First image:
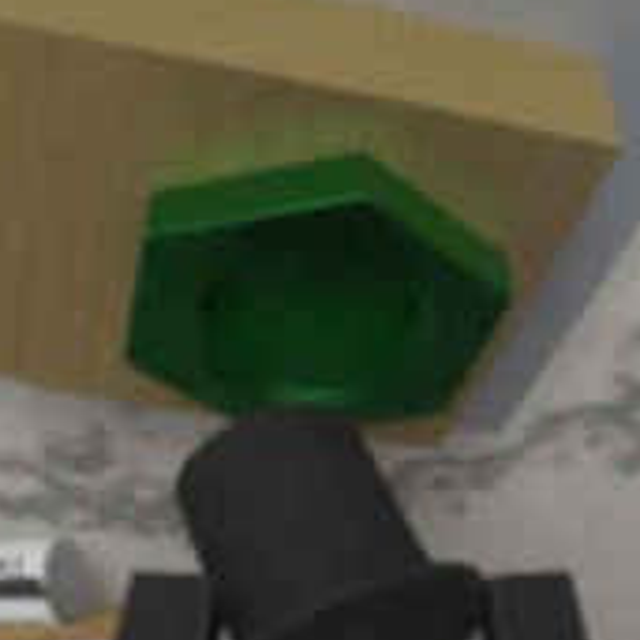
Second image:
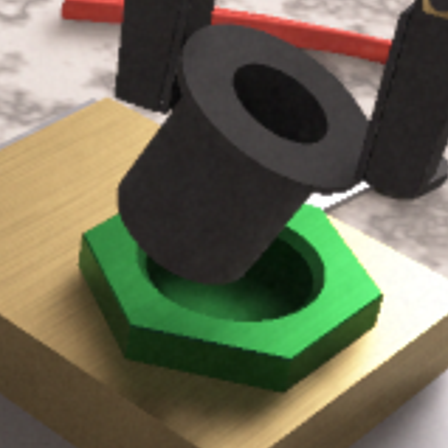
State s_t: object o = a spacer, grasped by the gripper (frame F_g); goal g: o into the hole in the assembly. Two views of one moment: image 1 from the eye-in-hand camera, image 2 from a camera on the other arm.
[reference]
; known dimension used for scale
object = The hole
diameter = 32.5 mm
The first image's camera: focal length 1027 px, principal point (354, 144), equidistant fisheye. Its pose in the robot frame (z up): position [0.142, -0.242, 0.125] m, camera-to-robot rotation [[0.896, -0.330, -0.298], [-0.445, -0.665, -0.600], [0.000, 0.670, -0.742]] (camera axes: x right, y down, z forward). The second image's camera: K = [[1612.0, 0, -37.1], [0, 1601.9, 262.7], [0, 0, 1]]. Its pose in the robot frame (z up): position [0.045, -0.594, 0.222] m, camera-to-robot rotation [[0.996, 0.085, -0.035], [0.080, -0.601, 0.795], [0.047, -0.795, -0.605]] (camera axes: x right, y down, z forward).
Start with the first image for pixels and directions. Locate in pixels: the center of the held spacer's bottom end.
(268, 468)
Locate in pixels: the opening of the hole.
(309, 336)
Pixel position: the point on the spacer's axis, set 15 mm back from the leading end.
(307, 552)
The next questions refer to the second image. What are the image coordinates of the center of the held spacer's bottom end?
(184, 224)
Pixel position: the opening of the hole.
(230, 262)
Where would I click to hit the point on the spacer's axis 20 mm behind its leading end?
(242, 151)
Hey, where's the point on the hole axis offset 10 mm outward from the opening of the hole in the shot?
(238, 220)
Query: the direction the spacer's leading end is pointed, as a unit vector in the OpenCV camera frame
[-0.41, 0.62, 0.67]
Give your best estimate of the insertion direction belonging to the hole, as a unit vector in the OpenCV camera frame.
[-0.05, 0.79, 0.61]
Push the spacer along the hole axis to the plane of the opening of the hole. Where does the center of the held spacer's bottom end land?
(174, 284)
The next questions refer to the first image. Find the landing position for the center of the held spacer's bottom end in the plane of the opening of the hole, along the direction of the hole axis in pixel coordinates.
(272, 387)
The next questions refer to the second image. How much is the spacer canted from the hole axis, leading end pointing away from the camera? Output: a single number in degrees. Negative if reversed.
4
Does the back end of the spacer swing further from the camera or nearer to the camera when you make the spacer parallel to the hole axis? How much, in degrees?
4° further
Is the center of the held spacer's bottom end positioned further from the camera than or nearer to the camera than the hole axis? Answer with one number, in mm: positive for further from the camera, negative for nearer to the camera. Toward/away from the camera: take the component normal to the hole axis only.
-10.2
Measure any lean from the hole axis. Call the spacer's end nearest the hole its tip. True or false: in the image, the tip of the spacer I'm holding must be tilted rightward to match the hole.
True
